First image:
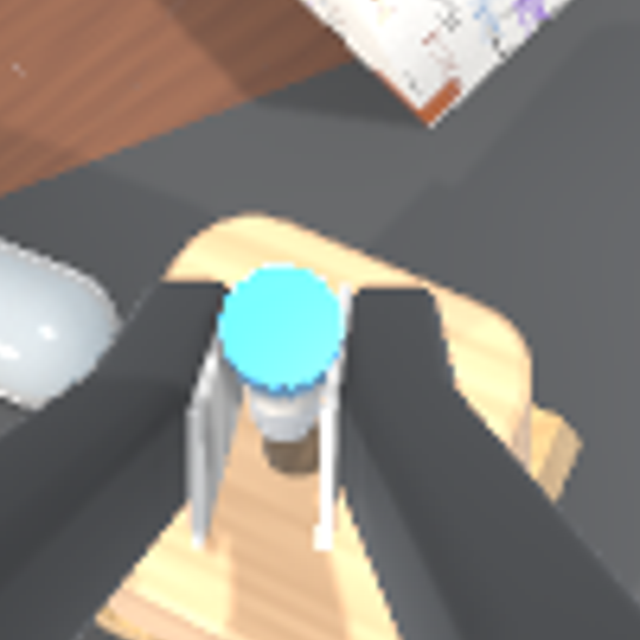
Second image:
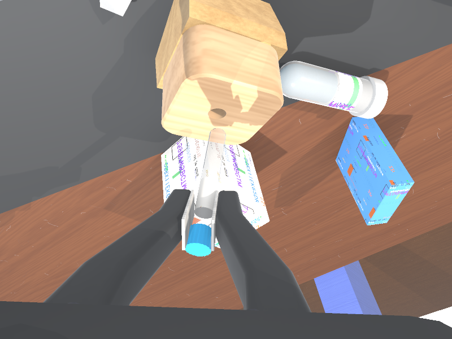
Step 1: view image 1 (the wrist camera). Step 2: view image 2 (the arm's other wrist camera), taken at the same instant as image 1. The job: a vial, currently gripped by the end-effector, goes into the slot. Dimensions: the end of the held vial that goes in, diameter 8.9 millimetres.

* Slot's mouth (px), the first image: [298, 442]
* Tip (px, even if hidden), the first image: [285, 409]
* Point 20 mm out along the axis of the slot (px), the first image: [279, 386]
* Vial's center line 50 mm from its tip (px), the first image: [283, 357]
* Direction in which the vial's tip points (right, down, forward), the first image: [-0.06, 0.24, 0.97]
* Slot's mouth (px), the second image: [217, 113]
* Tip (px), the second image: [217, 133]
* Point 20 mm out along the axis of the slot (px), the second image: [218, 145]
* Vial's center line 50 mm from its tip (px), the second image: [204, 209]
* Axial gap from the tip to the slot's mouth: 13 mm
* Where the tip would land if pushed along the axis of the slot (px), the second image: [217, 113]
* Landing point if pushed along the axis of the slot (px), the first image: [297, 445]
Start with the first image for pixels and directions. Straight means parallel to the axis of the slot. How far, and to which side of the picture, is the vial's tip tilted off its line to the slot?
2° to the left
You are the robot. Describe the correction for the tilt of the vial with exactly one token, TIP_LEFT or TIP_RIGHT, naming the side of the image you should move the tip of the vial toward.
TIP_RIGHT
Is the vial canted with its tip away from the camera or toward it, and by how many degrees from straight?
Tip away from the camera, 18°
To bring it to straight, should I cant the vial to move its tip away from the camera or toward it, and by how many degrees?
Tip toward the camera, 18°
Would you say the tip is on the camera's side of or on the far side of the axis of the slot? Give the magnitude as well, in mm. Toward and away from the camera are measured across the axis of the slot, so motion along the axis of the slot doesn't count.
0 mm
